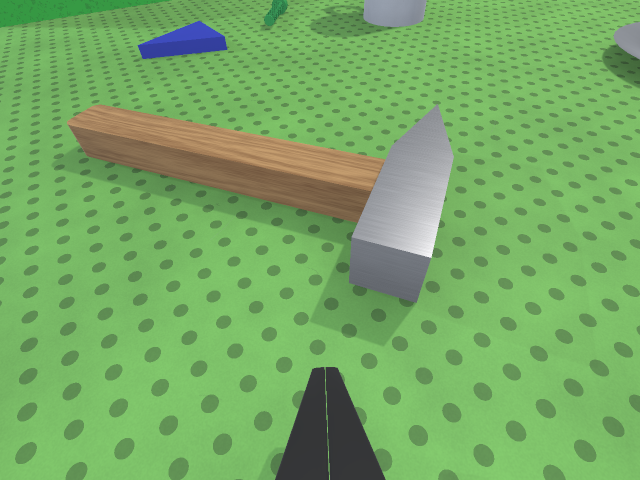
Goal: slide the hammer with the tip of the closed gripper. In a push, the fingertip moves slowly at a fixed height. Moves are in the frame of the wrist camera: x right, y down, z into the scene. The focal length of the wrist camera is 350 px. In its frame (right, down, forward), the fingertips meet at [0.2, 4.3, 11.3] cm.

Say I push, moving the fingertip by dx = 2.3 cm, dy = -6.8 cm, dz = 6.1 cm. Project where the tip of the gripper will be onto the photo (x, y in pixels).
[369, 189]

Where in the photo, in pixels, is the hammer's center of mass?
[386, 194]

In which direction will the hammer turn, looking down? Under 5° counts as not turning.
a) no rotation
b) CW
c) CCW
b

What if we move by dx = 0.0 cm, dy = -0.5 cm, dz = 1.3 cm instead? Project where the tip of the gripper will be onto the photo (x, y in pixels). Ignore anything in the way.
[324, 347]

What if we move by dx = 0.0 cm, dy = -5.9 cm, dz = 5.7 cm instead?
[323, 206]

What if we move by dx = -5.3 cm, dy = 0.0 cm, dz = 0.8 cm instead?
[171, 365]

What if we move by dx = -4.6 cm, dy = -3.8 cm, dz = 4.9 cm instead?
[224, 250]

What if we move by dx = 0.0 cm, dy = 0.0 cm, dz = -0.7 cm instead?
[325, 382]
